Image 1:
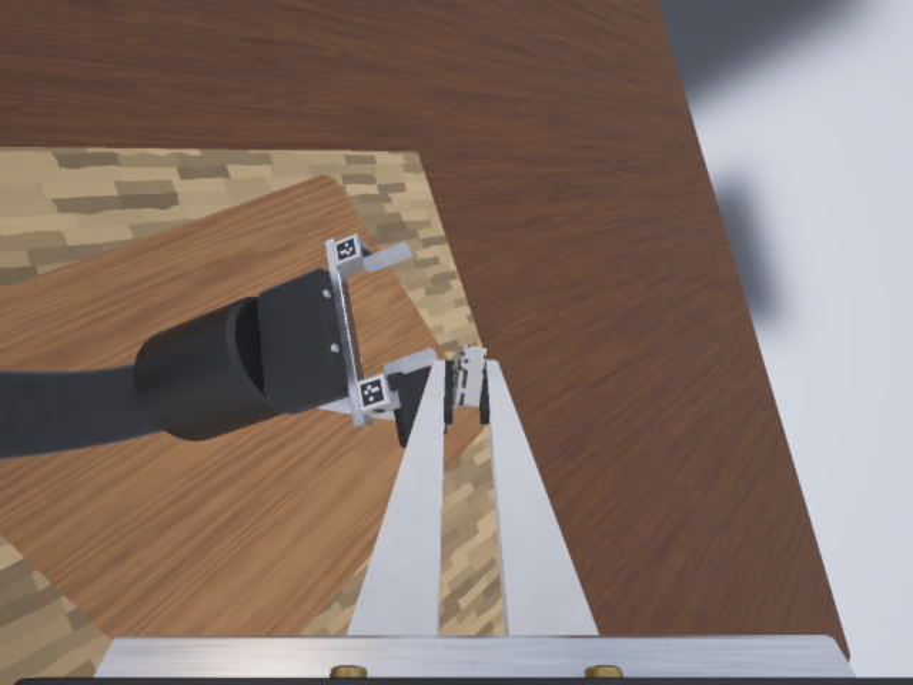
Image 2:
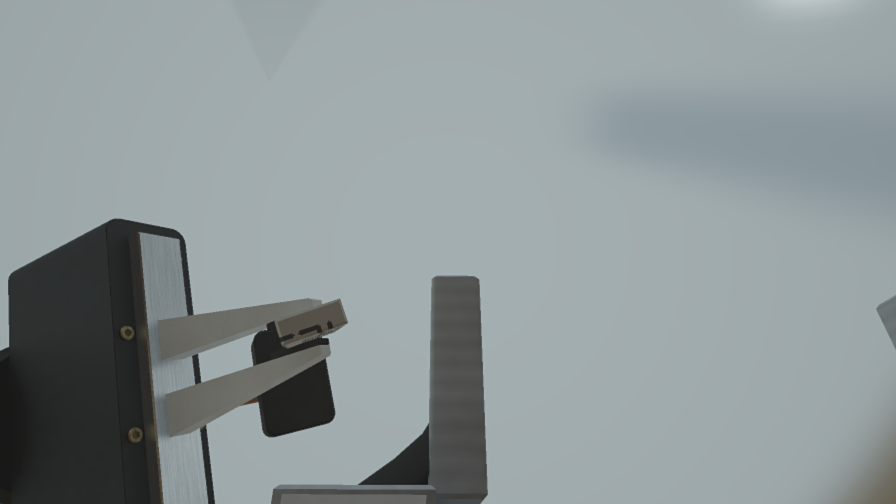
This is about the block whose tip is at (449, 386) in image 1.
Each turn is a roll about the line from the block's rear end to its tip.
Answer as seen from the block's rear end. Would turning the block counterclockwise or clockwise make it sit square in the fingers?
counterclockwise

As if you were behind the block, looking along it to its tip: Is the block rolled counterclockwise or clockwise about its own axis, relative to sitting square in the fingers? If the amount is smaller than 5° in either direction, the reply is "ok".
clockwise

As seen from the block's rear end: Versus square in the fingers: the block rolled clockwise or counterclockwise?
clockwise

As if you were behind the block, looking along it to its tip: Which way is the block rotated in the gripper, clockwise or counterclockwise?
clockwise
